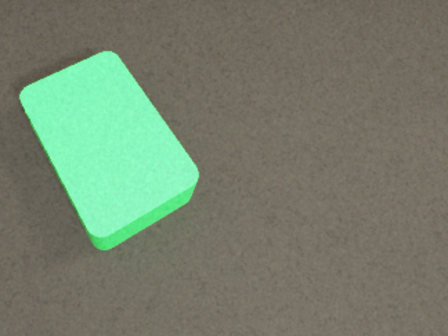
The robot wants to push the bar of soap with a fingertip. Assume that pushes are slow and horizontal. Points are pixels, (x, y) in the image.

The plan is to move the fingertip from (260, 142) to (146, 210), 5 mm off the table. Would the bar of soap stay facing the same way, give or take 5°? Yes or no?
No
